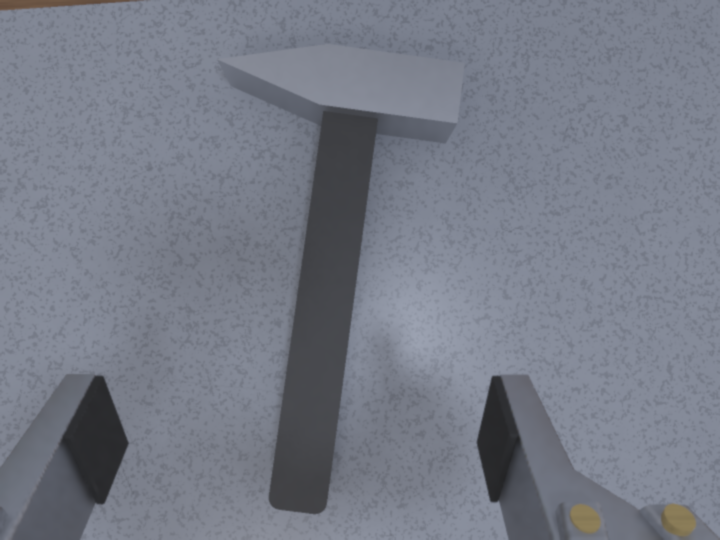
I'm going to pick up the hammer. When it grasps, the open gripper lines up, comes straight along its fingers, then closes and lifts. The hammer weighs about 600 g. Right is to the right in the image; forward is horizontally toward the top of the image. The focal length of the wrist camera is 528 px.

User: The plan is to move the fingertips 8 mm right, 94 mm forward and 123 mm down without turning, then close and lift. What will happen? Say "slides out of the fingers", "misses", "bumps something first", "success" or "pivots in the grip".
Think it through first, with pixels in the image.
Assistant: Open fingertips: (257, 157) and (429, 158)
Their height above the table: 15 mm
Way in: clear.
The fingers overlap it by 18 mm from their tips.
Width at the pads: 28 mm
Once gripped, the pads press on it head-on.
Weight: about 600 g
Center of mass: (359, 112)
The pads can hold that.
Answer: success

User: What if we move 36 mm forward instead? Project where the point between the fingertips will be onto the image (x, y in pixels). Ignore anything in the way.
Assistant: (303, 250)

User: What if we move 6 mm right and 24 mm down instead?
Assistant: (333, 393)
